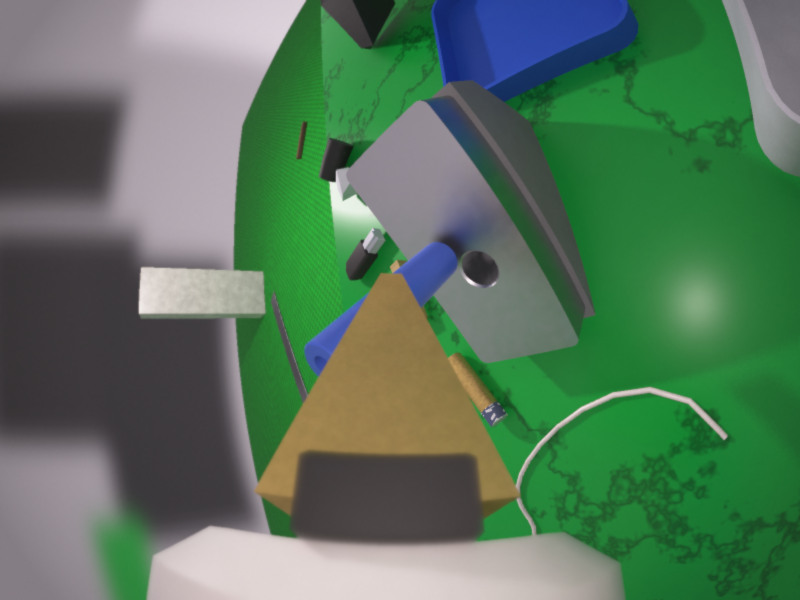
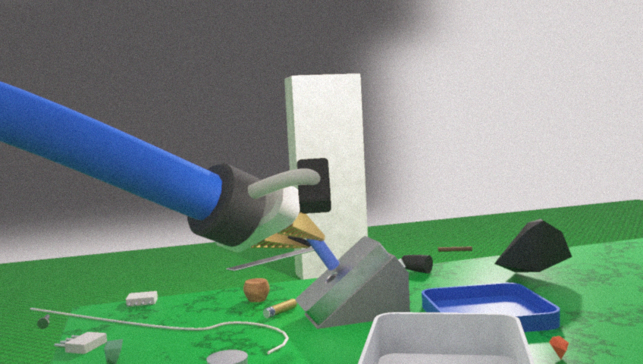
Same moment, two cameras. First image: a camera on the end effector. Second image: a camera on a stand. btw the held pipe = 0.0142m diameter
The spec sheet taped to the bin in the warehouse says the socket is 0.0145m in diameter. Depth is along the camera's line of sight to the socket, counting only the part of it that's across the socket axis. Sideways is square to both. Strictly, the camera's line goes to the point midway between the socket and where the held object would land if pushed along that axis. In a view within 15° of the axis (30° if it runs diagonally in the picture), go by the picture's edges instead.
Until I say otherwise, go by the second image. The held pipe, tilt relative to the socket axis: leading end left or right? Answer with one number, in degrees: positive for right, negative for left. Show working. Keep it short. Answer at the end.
Leading end at (333, 265)
30 mm back along its center line: (318, 244)
If it were straight, that would be at (316, 245)
The difference has a component of 2.2 px right
At about 0.95 px/mm, that's 2.2 / 0.95 = 2.3 mm
Its back end leans asin(2.3 / 30) = 4° that way, so its leading end points left
So: -4
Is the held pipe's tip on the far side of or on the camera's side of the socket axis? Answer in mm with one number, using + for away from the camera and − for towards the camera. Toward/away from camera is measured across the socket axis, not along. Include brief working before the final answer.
The second image: leading end at (333, 265), socket at (331, 277)
The first image: leading end at (439, 259), socket at (478, 269)
Let g be the gap along the axis, d the offset away from the second image's camera, and s the offset to the right in the second image
s ≈ 10.1 mm
In the second image it looks 7.6 mm out along the axis: 0.94 g + 0.35 d = 7.6
In the first image it looks -13.8 mm across the axis (right is positive): -0.5 d - 0.86 s = -13.8
Solving: g = 4.3 mm, d = 10.2 mm
So: 10.2
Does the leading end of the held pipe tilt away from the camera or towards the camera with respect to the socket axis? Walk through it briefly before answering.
If it were straight, the held pipe would be seen about 70° from end-on
It's seen about 67° from end-on
Its back end leans 70 - 67 = 3° towards the camera, so its leading end points away from the camera
So: Away
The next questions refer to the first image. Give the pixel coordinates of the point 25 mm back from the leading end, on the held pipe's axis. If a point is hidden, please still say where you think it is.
(404, 292)
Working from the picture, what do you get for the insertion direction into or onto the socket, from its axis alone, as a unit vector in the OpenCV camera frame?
[0.53, -0.57, 0.62]
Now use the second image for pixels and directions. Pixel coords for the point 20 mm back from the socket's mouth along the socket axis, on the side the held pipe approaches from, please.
(319, 264)
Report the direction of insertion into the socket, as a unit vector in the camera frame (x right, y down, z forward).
[0.62, 0.75, 0.23]
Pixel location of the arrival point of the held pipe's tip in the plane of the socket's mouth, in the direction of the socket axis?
(336, 268)
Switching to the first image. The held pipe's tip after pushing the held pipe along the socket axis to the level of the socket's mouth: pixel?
(445, 254)
